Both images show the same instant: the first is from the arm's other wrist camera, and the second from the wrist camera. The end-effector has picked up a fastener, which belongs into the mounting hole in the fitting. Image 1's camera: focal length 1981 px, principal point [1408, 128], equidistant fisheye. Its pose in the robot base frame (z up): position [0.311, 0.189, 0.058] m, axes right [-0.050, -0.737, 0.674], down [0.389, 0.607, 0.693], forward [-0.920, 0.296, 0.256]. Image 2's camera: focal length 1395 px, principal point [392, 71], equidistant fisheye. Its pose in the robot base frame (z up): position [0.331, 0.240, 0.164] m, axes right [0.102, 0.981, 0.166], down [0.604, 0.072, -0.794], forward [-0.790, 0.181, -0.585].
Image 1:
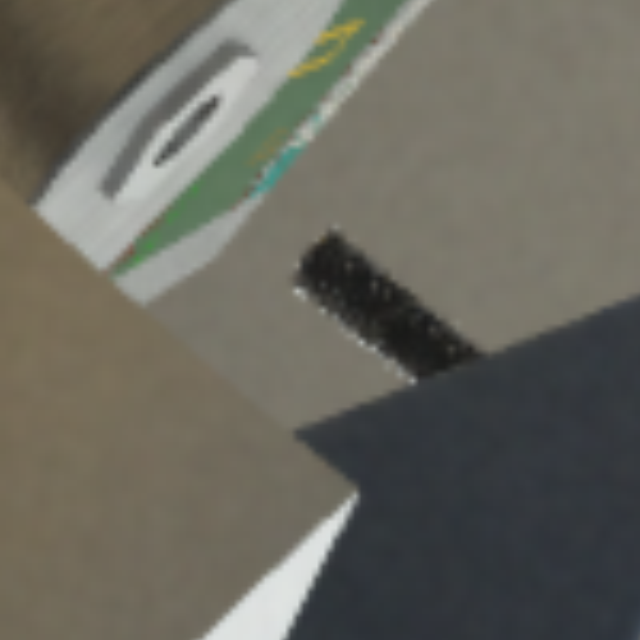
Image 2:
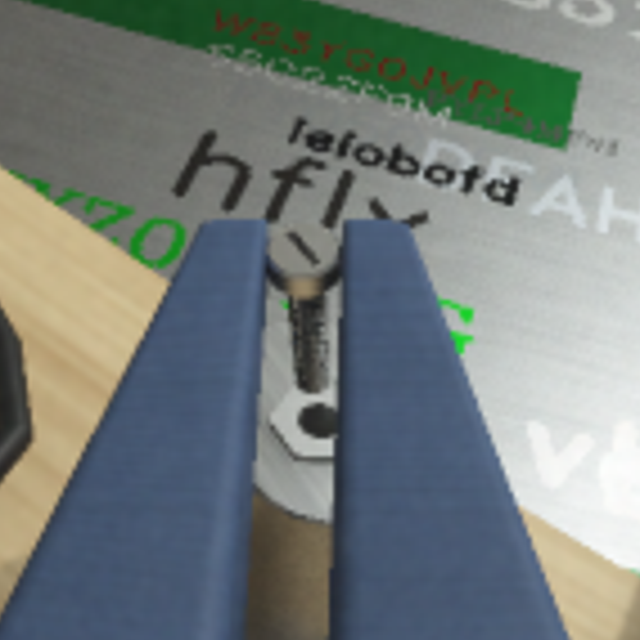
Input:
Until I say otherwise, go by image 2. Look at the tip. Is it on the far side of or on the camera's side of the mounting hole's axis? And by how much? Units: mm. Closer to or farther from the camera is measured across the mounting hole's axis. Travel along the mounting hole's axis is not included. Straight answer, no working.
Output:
2.9 mm to the camera's side
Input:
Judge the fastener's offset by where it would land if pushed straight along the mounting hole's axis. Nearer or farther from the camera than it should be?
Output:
nearer
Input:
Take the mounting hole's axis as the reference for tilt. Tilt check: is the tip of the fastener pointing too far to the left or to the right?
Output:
right
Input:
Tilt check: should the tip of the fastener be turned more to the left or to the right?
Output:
left
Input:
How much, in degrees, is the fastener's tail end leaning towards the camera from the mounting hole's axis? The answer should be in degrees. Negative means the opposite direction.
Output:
+5
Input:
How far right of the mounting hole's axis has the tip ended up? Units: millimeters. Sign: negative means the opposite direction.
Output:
-1.8
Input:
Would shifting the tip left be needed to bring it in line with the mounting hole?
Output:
No
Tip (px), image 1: [313, 256]
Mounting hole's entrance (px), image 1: [188, 129]
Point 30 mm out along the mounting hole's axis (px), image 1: [582, 514]
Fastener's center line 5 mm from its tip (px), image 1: [384, 315]
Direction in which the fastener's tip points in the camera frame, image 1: [-0.79, -0.60, -0.15]
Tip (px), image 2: [312, 381]
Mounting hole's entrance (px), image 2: [320, 421]
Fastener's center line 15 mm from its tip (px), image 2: [306, 293]
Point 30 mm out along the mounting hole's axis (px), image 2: [359, 238]
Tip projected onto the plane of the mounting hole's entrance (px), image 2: [301, 436]
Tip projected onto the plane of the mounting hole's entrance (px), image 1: [181, 120]
